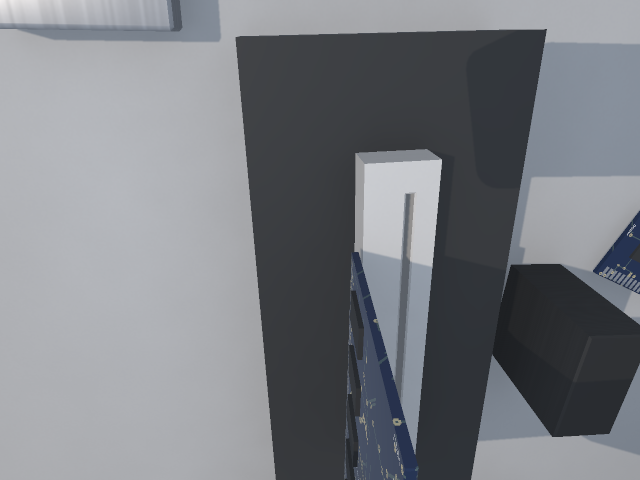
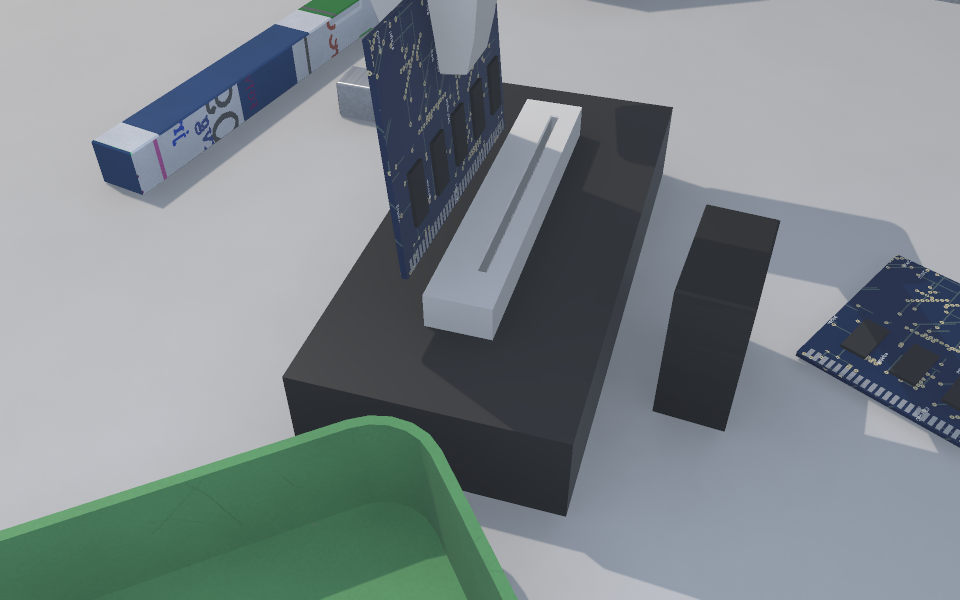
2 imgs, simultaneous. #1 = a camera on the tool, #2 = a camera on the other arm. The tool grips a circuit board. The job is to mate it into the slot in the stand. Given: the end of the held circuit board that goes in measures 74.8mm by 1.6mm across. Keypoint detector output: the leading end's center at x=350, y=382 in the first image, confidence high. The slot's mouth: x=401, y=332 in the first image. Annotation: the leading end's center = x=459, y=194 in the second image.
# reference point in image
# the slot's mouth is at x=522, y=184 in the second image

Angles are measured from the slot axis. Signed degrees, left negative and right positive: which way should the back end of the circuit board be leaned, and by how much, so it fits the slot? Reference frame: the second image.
+4°

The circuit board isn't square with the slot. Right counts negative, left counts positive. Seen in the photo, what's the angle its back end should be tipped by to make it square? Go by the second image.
-4°

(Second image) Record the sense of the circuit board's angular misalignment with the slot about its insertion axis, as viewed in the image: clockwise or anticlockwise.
clockwise

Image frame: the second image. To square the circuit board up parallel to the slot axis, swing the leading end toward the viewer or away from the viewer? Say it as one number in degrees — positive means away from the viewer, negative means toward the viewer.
3

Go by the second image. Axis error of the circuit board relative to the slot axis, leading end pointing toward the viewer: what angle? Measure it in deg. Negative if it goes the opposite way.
3

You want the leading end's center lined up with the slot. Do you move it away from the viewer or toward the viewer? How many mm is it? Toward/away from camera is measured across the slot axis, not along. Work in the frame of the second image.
away, 8 mm

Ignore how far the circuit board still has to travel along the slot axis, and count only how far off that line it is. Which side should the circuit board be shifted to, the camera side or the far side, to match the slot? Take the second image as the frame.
The far side, 8 mm.
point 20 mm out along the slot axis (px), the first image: x=428, y=387
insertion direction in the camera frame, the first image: [-0.12, -0.41, 0.90]
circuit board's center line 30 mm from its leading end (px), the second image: x=447, y=89
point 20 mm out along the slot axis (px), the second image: x=524, y=120
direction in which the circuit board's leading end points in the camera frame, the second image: [0.08, 0.78, 0.62]
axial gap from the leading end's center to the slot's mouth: 2 mm
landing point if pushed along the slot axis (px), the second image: x=459, y=202
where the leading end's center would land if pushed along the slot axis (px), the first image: x=348, y=376
